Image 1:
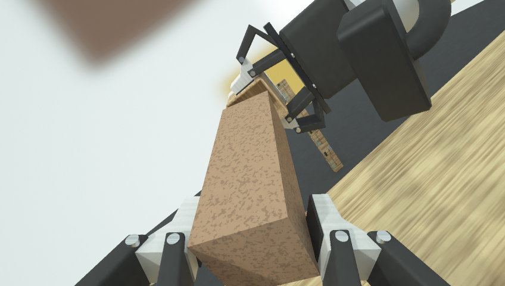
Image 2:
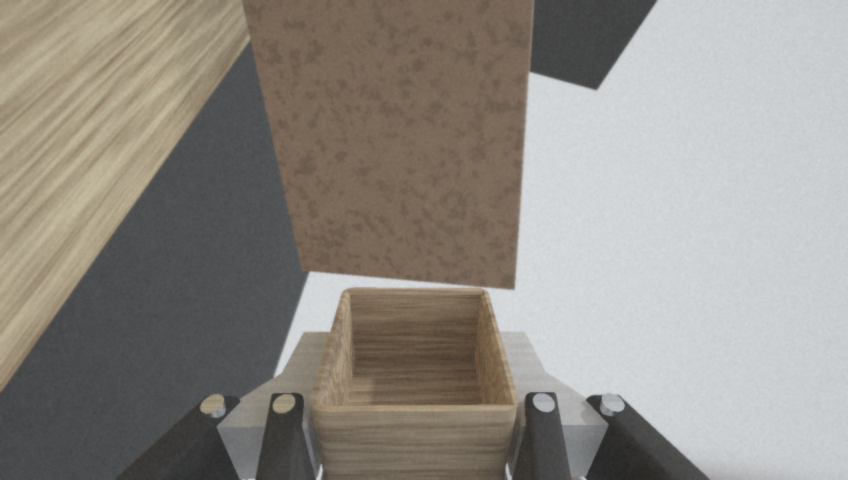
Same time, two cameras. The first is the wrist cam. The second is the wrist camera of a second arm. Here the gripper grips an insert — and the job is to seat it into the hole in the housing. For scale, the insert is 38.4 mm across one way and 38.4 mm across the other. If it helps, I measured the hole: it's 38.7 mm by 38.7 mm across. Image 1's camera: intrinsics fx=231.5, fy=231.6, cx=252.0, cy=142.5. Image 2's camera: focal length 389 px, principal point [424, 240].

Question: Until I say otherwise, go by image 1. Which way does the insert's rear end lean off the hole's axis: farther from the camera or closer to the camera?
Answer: Farther
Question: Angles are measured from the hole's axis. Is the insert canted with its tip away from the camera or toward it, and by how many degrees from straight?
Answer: Tip toward the camera, 4°
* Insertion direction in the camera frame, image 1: [0.02, -0.48, 0.88]
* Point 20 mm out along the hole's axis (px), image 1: [257, 118]
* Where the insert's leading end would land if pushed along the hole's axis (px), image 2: [425, 335]
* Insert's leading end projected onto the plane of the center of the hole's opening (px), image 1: [255, 108]
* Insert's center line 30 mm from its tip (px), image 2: [419, 83]
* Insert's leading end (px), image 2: [427, 232]
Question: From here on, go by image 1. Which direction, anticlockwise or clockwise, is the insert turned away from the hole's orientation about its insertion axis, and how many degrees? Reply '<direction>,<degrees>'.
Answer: clockwise,15
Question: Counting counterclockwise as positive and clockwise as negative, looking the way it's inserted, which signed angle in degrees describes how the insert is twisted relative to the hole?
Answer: -15°
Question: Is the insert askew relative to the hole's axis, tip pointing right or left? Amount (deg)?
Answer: Left, 1 degree
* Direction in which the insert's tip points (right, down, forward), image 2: [0.05, 0.89, 0.44]
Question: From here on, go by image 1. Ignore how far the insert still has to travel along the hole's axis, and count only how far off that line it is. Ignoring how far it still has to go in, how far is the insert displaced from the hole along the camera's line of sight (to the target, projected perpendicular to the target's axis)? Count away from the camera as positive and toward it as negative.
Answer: -2 mm
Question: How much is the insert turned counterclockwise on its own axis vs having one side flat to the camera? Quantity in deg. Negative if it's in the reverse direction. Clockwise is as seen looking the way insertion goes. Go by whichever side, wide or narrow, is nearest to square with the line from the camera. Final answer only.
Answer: 23
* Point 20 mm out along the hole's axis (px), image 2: [415, 268]
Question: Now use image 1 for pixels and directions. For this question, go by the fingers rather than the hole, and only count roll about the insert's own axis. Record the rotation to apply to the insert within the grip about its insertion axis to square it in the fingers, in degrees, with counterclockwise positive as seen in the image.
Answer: -23°
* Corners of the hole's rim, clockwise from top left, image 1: [227, 107], [260, 80], [286, 112], [254, 136]
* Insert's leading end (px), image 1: [254, 120]
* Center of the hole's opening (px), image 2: [415, 336]
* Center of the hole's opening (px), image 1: [257, 110]
